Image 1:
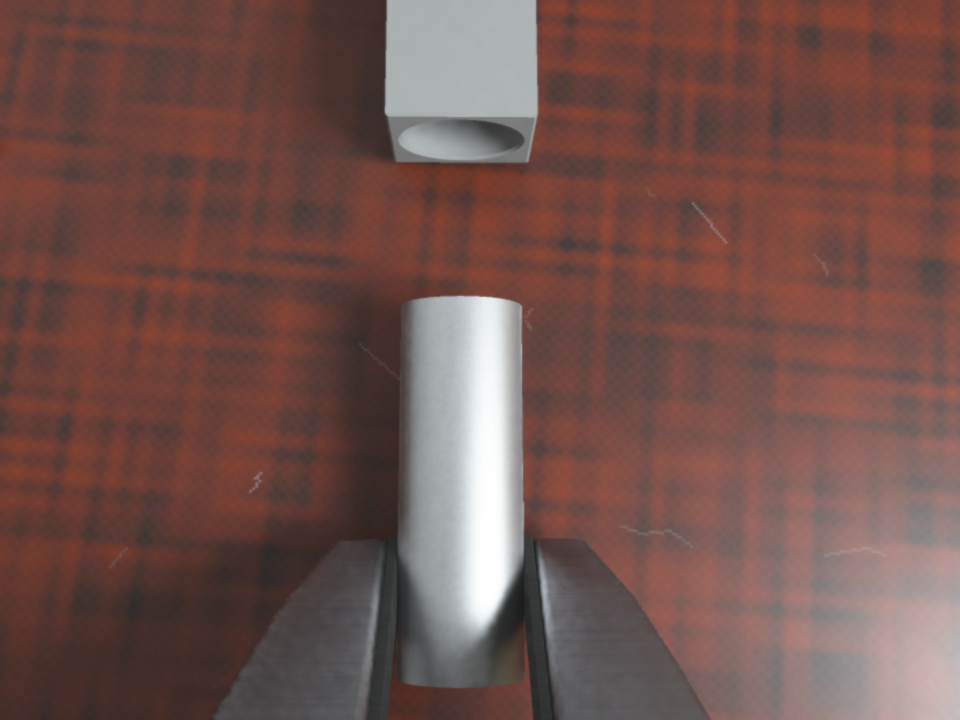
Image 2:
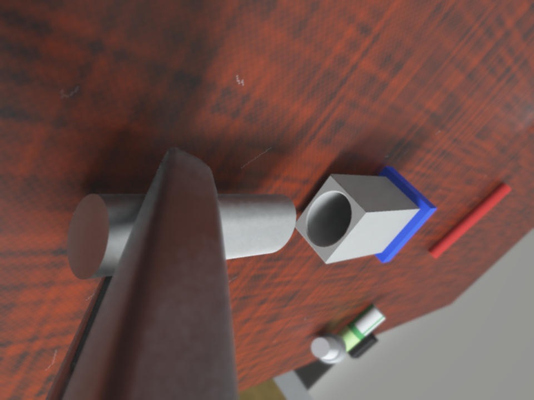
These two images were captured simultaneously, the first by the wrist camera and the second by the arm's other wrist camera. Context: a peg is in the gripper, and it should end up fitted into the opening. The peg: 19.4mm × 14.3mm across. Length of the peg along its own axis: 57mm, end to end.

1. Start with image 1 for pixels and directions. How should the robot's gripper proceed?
It's lined up and straight, so guide it straight in.
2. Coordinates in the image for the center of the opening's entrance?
[461, 141]
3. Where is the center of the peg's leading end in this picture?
[461, 306]
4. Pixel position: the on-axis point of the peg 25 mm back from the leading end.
[460, 463]
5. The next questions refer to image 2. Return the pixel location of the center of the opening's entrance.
[327, 219]
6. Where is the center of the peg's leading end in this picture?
[273, 223]
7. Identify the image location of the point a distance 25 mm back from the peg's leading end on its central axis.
[207, 228]
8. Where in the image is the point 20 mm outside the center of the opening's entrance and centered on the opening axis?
[290, 222]
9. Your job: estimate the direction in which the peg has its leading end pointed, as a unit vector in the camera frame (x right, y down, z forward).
[0.66, 0.00, 0.75]
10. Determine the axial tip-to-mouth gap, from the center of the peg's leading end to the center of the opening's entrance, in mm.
28.4
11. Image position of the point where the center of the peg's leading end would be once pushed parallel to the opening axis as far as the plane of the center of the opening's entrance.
[328, 219]
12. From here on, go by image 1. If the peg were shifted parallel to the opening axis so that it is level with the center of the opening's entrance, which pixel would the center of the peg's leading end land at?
[461, 140]
